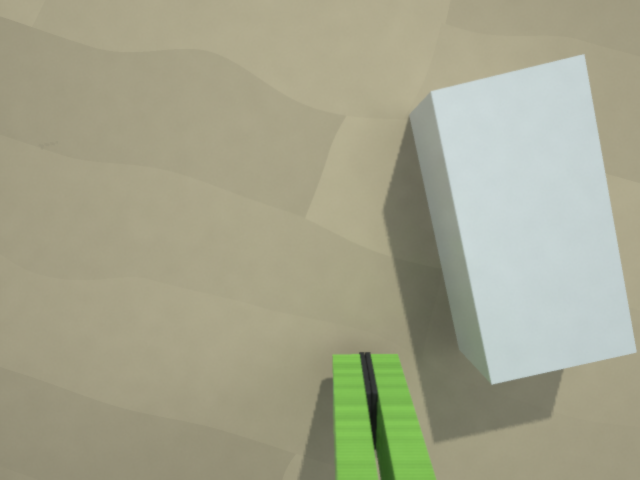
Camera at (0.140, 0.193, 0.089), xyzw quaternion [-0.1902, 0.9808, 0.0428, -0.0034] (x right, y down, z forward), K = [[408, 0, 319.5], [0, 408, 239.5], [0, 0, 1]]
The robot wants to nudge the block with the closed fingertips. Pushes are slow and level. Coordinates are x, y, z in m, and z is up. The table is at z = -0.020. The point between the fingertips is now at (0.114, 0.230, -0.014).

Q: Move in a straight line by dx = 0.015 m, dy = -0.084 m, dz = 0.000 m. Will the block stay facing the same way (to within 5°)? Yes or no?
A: No

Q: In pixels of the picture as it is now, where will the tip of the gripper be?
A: (438, 46)

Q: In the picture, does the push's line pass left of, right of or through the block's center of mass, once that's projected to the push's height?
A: Left of it
